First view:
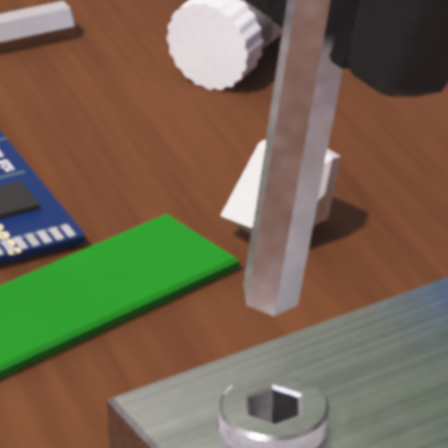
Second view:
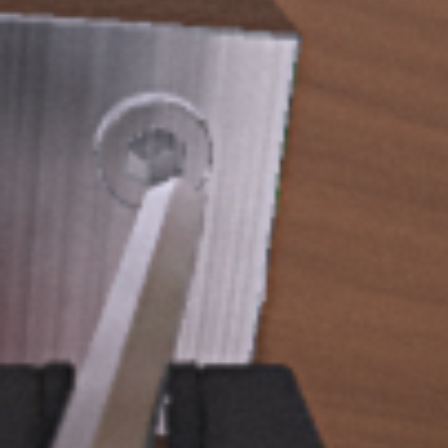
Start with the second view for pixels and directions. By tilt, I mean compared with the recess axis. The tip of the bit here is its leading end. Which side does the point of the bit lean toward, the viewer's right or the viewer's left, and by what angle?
The viewer's right, 12°
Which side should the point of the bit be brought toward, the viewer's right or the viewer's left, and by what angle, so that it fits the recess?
The viewer's left, 12°
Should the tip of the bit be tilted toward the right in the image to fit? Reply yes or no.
no
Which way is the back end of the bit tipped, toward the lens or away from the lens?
Toward the lens
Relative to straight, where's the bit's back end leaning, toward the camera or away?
It's leaning toward the camera.
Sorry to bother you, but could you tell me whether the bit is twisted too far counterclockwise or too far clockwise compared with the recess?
Counterclockwise
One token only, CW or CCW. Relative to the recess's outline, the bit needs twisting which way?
CW
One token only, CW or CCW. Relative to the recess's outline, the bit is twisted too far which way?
CCW
